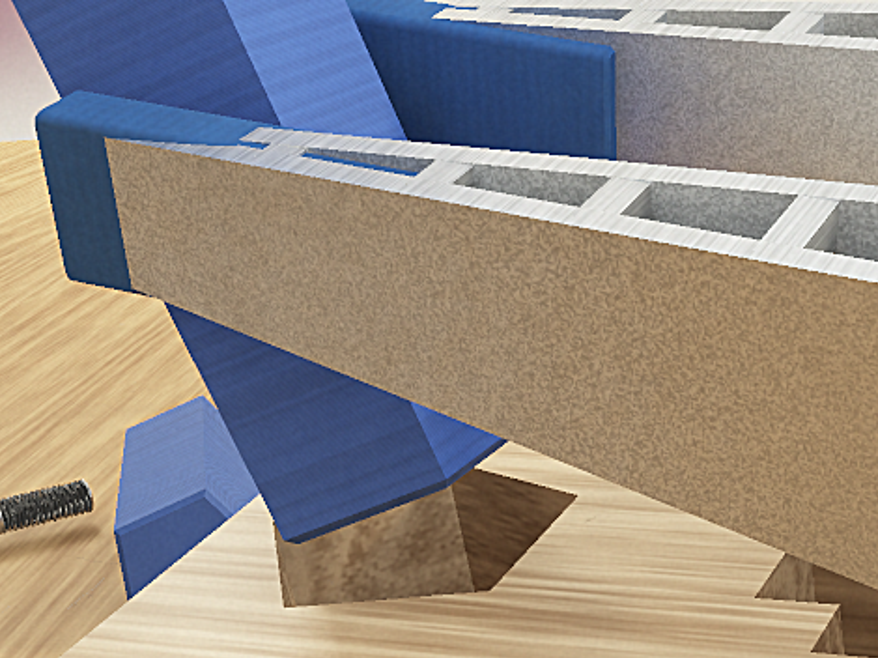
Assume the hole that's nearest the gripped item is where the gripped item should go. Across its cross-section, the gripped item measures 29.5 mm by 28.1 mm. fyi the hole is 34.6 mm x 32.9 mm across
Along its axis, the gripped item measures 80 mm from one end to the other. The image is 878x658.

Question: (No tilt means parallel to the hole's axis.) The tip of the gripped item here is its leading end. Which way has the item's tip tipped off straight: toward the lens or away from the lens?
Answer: Toward the lens, by 14°.
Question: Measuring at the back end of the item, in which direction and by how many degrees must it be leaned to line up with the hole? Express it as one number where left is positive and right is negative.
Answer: -12°
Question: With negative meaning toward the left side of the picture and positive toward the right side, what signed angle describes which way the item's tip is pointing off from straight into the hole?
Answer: +12°
